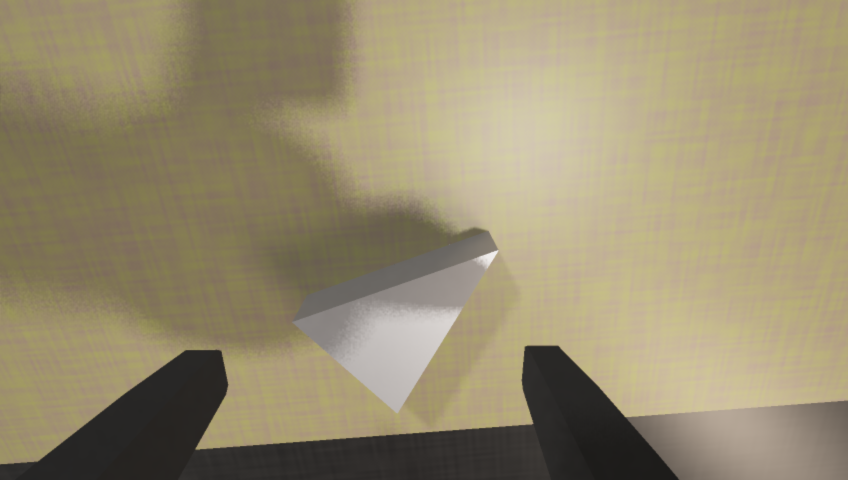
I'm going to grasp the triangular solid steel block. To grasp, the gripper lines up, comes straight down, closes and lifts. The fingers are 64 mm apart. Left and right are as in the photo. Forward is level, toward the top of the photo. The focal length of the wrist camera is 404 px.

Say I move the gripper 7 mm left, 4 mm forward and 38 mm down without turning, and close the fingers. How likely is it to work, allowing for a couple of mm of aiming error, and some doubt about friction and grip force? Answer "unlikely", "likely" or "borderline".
unlikely

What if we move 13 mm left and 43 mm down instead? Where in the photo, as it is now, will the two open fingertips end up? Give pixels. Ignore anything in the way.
(244, 281) and (448, 279)

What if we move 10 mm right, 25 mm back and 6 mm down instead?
(294, 435) and (549, 431)

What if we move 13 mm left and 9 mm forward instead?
(153, 333) and (462, 329)

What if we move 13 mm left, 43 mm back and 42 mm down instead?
(261, 394) and (445, 392)

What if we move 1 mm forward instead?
(224, 365) and (523, 361)

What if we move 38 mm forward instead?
(190, 192) and (540, 189)

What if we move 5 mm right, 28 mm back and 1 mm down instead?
(266, 460) and (532, 455)
